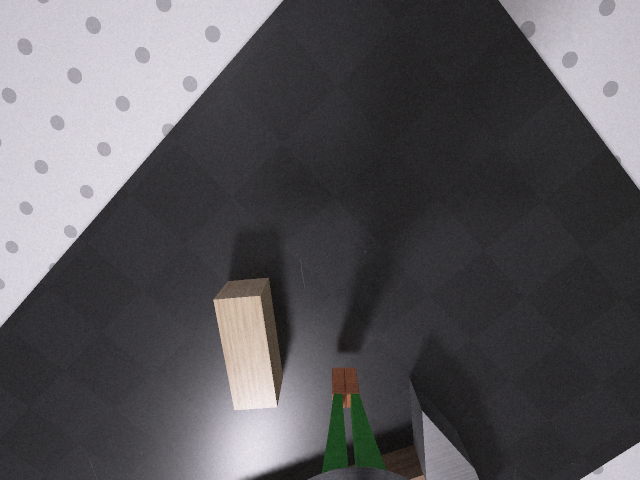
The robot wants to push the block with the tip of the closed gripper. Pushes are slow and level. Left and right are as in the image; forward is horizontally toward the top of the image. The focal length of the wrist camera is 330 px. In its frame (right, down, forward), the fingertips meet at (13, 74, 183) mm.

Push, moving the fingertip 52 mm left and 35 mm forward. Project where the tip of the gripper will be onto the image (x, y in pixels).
(247, 315)

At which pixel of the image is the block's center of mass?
(251, 342)

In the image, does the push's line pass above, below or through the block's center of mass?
Above it

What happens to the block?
It slides, and turns counterclockwise by about 25° (seen from above).

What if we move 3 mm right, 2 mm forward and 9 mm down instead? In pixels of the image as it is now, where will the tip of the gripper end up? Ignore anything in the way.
(349, 360)

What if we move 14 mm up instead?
(345, 391)

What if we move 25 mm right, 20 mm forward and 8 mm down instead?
(387, 334)

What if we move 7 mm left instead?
(330, 374)
